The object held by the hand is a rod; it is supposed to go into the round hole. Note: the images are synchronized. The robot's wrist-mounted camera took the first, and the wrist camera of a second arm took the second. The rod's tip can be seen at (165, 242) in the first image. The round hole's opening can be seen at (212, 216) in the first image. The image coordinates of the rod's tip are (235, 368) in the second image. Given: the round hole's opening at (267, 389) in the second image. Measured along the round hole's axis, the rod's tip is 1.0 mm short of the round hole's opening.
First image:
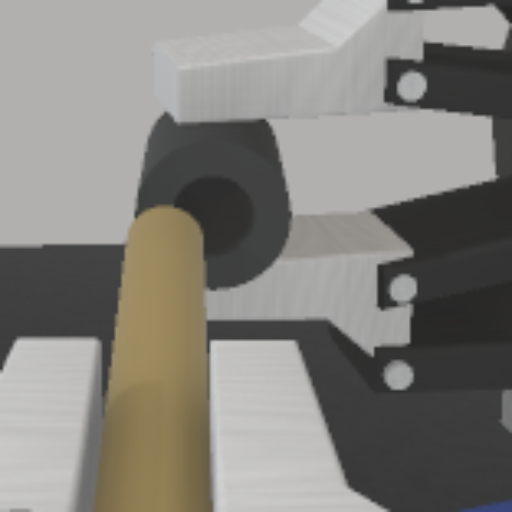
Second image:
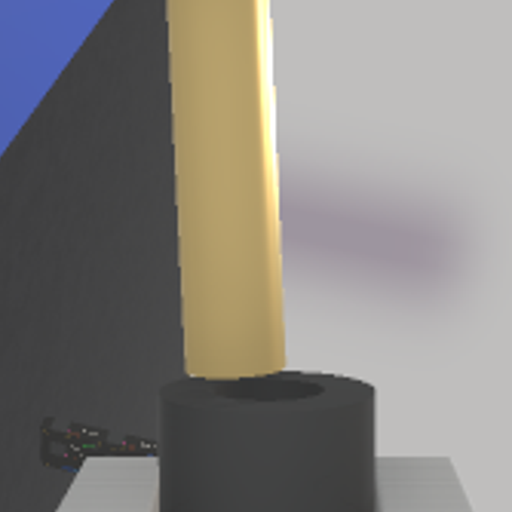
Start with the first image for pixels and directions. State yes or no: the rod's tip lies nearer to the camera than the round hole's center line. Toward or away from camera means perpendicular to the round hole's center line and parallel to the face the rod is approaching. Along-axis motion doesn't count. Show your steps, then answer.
The first image: tip at (165, 242), round hole at (212, 216)
The second image: tip at (235, 368), round hole at (267, 389)
Let g be the gap along the axis, d the offset away from the first image's camera, and s the offset to the right in the first image
s ≈ -6.8 mm
In the first image it looks 3.7 mm out along the axis: 0.33 g + 0.94 d + 0.06 s = 3.7
In the second image it looks 2.3 mm out along the axis: 0.98 g + 0.01 d - 0.19 s = 2.3
Solving: g = 1.0 mm, d = 4.0 mm
=> No

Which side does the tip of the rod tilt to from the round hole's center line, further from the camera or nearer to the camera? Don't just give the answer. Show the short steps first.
Tip at (165, 242)
50 mm back along its center line: (156, 434)
If it were straight, that would be at (148, 414)
The difference has a component of 19.4 px further from the camera
At about 8.85 px/mm, that's 19.4 / 8.85 = 2.2 mm
Its tail end leans asin(2.2 / 50) = 3° that way, so its tip points nearer to the camera
=> Nearer

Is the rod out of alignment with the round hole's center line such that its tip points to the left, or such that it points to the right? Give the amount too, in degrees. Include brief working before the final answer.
Tip at (165, 242)
50 mm back along its center line: (156, 434)
If it were straight, that would be at (148, 414)
The difference has a component of 8.9 px to the right
At about 9.63 px/mm, that's 8.9 / 9.63 = 0.9 mm
Its tail end leans asin(0.9 / 50) = 1° that way, so its tip points to the left
=> Left, 1°
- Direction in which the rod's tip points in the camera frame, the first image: [0.04, -0.25, 0.97]
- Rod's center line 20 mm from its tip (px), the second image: (227, 188)
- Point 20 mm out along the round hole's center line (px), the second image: (267, 198)
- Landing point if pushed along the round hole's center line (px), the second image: (235, 377)
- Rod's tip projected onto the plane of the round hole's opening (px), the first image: (165, 240)

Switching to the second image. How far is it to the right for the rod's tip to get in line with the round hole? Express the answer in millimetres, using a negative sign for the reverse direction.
+3.4

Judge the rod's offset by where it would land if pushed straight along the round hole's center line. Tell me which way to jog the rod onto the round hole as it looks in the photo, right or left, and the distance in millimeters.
Right, 3.4 millimeters

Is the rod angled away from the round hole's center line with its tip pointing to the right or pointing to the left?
Right

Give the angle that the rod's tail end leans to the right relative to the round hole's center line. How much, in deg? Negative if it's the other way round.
-3

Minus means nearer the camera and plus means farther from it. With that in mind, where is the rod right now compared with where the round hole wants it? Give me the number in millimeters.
+7.1 mm

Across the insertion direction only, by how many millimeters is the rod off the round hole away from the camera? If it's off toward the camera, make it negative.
+7.1 mm
